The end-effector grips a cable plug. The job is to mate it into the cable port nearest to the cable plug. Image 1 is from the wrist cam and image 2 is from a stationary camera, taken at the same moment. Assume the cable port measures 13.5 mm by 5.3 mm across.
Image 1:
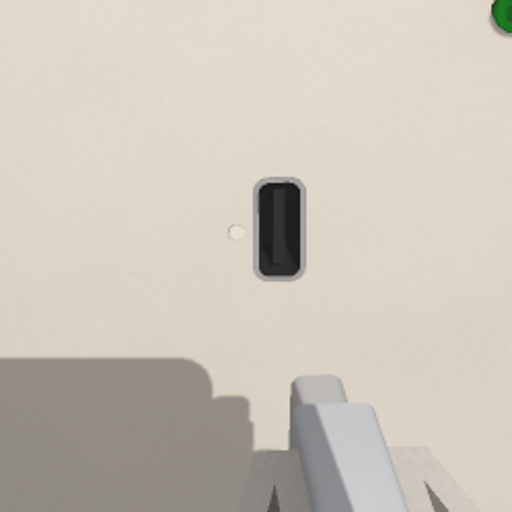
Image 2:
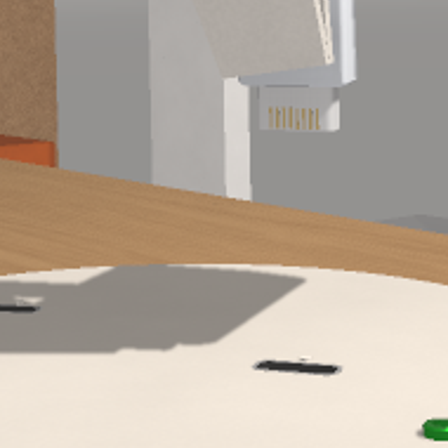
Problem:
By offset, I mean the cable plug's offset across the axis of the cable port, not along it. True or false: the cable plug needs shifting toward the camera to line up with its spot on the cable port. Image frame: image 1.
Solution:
False
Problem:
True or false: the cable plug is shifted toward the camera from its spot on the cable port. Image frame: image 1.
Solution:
True
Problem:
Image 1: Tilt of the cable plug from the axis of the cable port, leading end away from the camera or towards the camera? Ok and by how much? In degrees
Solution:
0 degrees
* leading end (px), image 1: (314, 431)
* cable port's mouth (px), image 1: (279, 230)
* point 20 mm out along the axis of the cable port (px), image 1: (294, 323)
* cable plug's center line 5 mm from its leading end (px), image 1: (323, 466)
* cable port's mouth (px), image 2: (297, 367)
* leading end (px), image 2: (299, 129)
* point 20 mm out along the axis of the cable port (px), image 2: (294, 248)
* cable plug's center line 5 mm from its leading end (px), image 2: (298, 99)
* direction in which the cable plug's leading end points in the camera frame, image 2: [0.03, 1.00, 0.08]
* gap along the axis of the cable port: 0.0397 m
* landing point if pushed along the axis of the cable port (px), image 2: (304, 368)
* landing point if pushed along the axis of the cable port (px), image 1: (279, 221)
